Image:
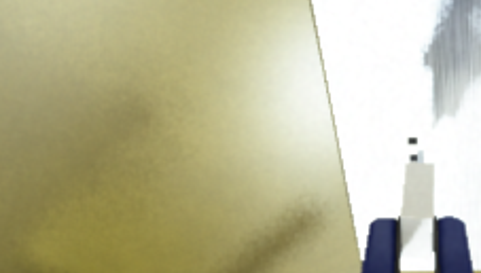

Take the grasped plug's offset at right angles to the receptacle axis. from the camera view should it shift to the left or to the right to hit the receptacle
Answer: to the left
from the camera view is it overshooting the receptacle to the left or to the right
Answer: to the right
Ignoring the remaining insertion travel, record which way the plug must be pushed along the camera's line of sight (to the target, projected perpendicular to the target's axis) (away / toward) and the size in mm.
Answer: Away, 3.7 mm
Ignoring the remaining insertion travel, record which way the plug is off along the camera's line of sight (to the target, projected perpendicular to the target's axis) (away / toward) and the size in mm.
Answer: Toward, 3.7 mm
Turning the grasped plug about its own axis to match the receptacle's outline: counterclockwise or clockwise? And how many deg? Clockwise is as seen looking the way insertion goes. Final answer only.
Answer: 4.0° counterclockwise
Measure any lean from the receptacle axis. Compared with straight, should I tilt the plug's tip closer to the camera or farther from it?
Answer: Closer to the camera.
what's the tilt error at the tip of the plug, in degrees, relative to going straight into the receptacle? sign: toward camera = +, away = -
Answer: -3.0°
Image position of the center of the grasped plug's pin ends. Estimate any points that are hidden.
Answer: (421, 161)
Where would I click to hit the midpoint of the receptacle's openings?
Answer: (413, 149)
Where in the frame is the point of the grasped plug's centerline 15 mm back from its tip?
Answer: (418, 208)
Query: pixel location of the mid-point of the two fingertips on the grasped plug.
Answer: (417, 224)
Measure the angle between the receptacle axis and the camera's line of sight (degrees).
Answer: 40.6
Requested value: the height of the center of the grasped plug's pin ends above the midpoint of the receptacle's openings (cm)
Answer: 0.78
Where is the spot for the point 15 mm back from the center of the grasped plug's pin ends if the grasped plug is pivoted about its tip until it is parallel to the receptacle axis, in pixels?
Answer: (416, 211)
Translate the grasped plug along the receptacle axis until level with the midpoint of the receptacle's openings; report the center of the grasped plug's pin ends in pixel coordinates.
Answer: (423, 138)
